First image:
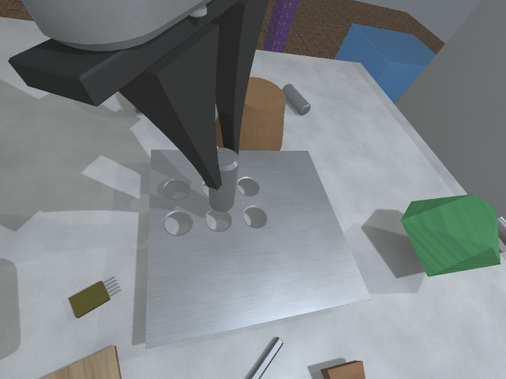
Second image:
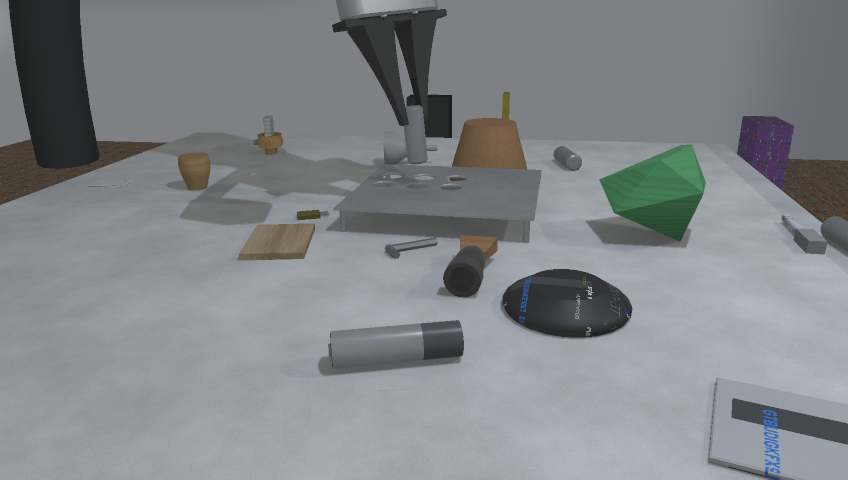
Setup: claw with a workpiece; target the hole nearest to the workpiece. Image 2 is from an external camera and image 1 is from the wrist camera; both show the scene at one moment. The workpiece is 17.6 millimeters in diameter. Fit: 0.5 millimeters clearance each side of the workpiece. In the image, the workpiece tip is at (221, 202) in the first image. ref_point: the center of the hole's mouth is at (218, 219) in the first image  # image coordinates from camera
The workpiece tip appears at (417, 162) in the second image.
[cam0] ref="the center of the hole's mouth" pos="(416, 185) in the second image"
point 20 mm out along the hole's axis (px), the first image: (221, 206)
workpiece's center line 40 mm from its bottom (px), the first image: (223, 166)
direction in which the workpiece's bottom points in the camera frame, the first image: [-0.13, 0.57, 0.81]
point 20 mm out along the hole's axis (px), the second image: (416, 162)
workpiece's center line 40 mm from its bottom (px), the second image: (413, 116)
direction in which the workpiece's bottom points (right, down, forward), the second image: [0.10, 0.95, 0.29]
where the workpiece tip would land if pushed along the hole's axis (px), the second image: (418, 184)
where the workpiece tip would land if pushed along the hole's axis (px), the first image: (218, 215)
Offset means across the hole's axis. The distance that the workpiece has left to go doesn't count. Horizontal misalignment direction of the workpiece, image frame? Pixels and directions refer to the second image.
right
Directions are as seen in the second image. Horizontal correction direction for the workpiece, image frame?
left
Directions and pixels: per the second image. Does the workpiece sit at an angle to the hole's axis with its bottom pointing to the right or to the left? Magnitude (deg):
right, 5°
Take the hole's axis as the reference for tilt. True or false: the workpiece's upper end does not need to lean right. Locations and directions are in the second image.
false
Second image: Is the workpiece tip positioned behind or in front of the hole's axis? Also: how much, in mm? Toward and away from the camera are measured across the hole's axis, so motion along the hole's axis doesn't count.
behind, 3.3 mm
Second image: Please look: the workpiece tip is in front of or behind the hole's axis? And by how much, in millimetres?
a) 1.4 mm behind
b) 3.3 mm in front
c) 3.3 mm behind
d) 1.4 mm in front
c
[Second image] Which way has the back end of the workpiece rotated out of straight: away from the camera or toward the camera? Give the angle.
Away from the camera, 3°
